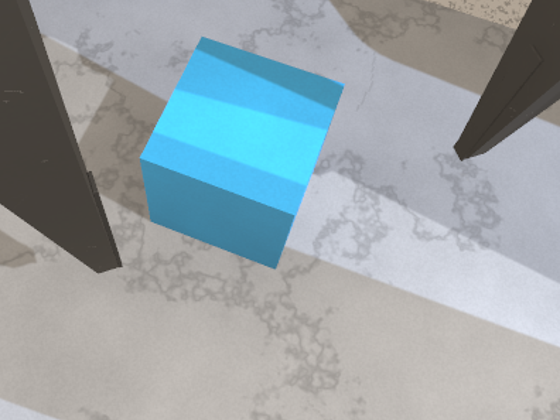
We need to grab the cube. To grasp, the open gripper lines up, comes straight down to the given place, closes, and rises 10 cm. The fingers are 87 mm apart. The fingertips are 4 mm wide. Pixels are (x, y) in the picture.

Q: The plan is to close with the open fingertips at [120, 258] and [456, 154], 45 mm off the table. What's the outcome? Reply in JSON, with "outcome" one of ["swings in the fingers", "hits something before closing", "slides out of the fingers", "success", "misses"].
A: {"outcome": "misses"}
